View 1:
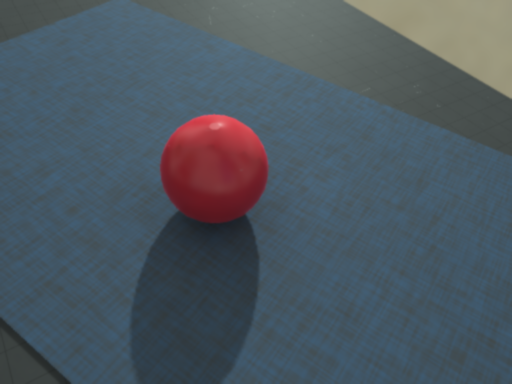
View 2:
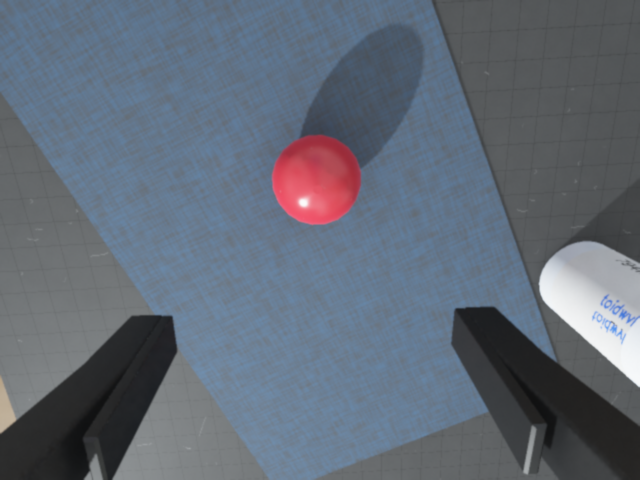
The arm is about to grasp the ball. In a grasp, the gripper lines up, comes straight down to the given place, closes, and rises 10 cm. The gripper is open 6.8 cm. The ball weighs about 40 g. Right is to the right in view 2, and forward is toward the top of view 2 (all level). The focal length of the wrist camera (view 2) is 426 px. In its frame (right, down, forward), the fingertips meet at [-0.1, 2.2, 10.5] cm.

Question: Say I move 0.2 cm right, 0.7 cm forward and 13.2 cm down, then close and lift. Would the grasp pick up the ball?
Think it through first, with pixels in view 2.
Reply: Open fingertips: [251, 188] and [378, 186]
Their height above the table: 4.2 cm
Way in: clear.
The fingers overlap it by 0.9 cm from their tips.
They meet a corner or a slope.
That's too steep for friction to hold.
Answer: No
